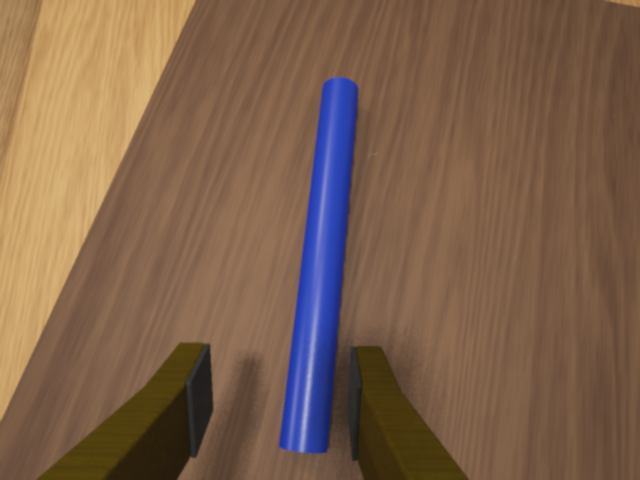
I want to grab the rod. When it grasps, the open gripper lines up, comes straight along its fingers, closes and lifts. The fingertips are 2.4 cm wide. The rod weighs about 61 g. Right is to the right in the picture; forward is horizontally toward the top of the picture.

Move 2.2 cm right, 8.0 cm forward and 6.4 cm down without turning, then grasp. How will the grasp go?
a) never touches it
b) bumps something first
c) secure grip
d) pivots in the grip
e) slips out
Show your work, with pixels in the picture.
Open fingertips: (295, 215) and (377, 217)
Their height above the table: 1.4 cm
Way in: clear.
The fingers overlap it by 1.7 cm from their tips.
Width at the pads: 2.1 cm
Once gripped, the pads press on it about 5° from head-on.
Weight: about 61 g
Center of mass: (324, 243)
The pads can hold that.
Answer: c

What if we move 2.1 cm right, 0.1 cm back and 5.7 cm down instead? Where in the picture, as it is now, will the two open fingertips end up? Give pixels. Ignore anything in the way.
(289, 381) and (385, 383)

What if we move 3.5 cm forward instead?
(221, 267) and (346, 269)
